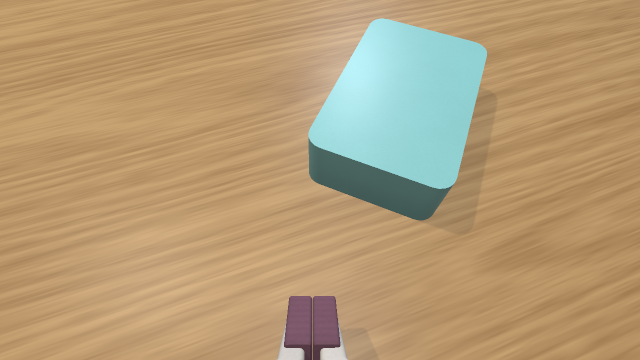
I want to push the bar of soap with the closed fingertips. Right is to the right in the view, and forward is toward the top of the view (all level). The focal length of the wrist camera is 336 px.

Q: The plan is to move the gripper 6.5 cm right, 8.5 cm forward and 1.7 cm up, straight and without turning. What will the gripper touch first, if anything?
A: The bar of soap
